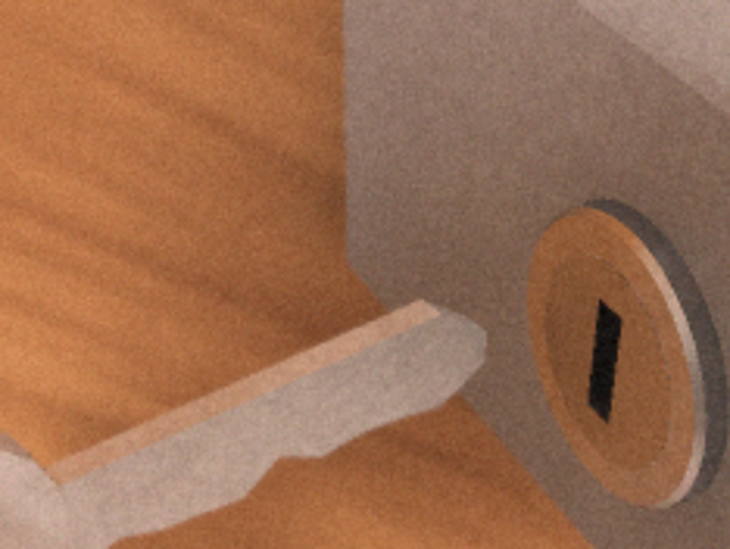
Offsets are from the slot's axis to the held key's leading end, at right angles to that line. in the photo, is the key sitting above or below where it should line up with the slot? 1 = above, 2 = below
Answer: 1
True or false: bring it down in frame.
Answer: True
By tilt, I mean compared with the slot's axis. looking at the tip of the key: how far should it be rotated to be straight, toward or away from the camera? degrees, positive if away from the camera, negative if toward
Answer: -7°
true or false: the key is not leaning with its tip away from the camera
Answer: false
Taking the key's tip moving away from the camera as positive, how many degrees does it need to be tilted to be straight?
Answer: -7°
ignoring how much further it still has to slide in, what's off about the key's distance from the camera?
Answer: it's too close
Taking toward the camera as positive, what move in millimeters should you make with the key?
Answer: -1.6 mm
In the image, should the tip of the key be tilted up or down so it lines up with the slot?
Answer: down
